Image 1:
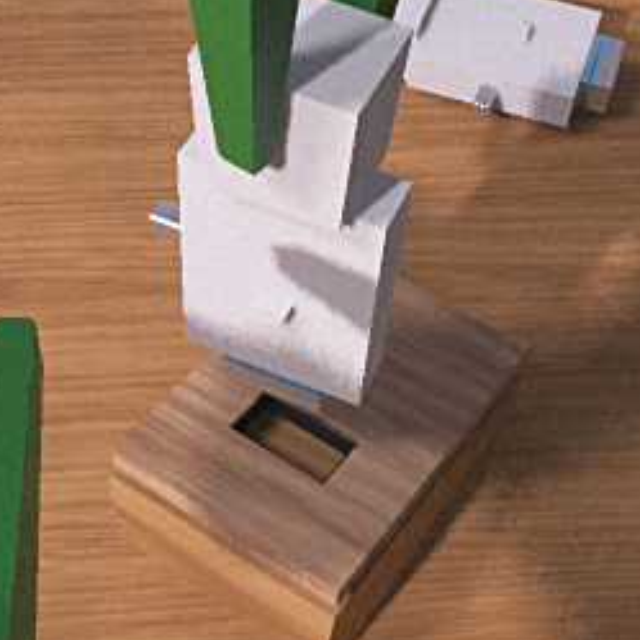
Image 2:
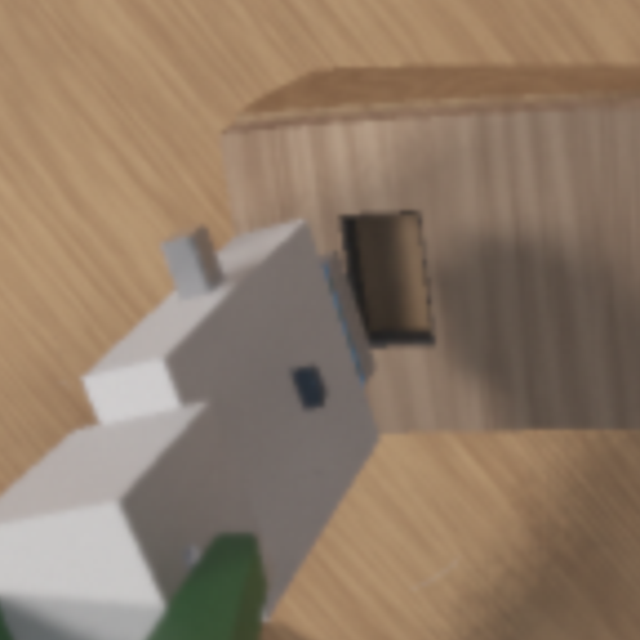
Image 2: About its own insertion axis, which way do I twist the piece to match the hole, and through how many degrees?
Clockwise, through 11 degrees.
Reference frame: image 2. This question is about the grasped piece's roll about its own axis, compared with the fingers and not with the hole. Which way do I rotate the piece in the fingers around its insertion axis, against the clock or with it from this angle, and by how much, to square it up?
With the clock, 11°
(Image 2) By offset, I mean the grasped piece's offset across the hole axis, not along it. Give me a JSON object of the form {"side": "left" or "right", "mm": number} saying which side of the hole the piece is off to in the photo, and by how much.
{"side": "left", "mm": 3.0}
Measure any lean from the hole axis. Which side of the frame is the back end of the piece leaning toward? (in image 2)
Left
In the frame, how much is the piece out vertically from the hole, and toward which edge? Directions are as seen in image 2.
2.2 mm, toward the top edge
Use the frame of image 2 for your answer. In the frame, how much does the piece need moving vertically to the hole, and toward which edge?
2.2 mm, toward the bottom edge
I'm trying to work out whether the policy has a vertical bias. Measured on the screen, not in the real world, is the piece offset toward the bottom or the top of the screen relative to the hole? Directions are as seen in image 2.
Top
